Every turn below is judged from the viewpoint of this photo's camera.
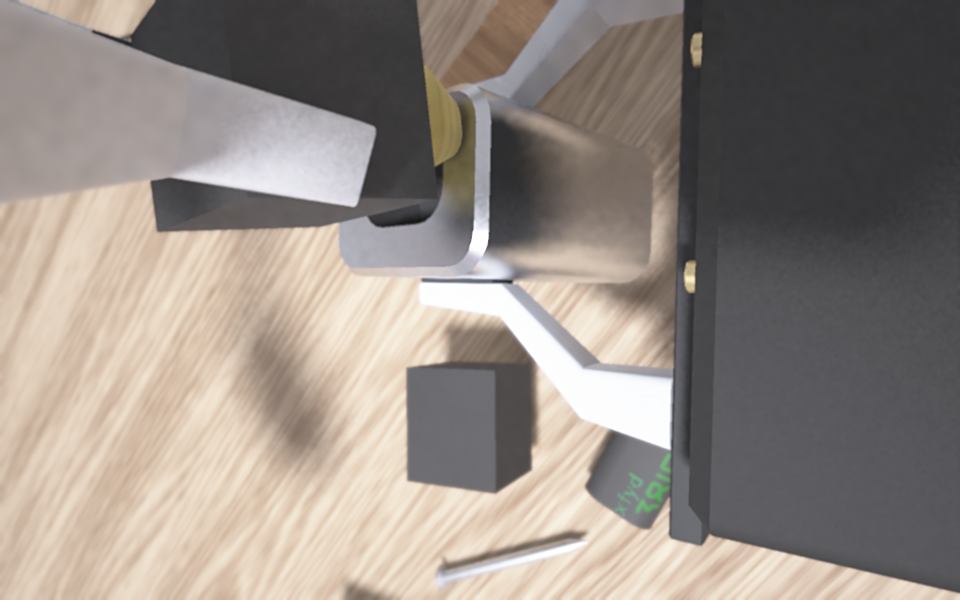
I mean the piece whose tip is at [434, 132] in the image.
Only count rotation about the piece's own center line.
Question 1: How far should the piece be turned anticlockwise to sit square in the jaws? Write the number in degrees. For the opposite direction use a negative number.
-24.7
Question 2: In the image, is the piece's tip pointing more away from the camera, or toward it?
away
